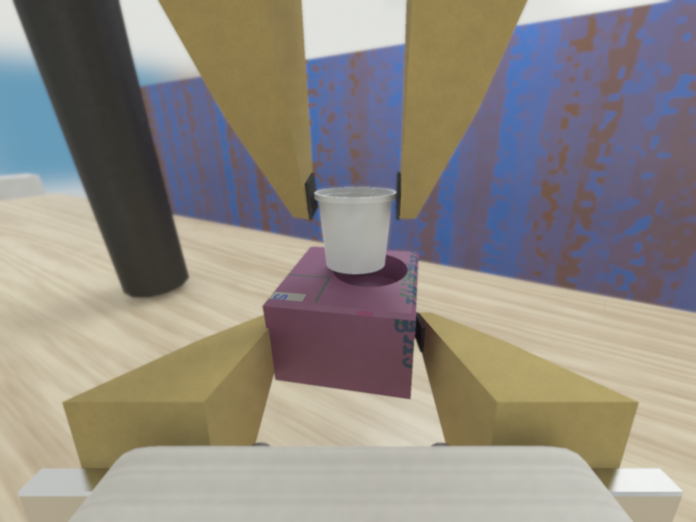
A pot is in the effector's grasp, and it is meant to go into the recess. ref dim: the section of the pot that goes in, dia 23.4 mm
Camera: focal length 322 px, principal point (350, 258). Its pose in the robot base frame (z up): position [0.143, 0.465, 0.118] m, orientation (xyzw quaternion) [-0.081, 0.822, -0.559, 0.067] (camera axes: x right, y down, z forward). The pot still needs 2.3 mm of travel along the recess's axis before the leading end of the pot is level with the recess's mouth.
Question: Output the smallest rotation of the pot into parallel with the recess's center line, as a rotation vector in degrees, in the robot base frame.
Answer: [-6, 0, 0]
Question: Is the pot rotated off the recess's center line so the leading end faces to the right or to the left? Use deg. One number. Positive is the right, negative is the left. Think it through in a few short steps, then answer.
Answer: Leading end at (355, 263)
20 mm back along its center line: (355, 214)
If it were straight, that would be at (354, 215)
The difference has a component of 1.2 px to the right
At about 2.63 px/mm, that's 1.2 / 2.63 = 0.5 mm
Its tail end leans asin(0.5 / 20) = 1° that way, so its leading end points to the left
So: -1
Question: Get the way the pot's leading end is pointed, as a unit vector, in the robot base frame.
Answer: [0.00, 0.05, -1.00]
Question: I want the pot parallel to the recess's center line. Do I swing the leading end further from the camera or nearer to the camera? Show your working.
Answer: Leading end at (355, 263)
20 mm back along its center line: (355, 214)
If it were straight, that would be at (354, 215)
The difference has a component of 1.7 px further from the camera
At about 0.8 px/mm, that's 1.7 / 0.8 = 2.1 mm
Its tail end leans asin(2.1 / 20) = 6° that way, so its leading end points nearer to the camera
So: further
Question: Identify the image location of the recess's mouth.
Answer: (370, 268)
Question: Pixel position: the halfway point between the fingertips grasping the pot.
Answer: (355, 213)
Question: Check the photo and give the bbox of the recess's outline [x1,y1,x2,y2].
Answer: [333, 253, 407, 287]
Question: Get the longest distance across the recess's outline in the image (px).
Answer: 74
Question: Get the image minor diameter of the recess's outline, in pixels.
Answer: 34
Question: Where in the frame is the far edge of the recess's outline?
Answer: (369, 253)
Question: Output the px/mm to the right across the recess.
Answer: 2.5
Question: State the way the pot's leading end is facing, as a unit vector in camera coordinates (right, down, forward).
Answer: [0.01, 0.95, 0.32]
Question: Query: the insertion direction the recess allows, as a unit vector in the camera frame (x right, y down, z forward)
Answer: [0.03, 0.91, 0.42]
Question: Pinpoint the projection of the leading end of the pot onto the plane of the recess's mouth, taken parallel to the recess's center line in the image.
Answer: (355, 268)
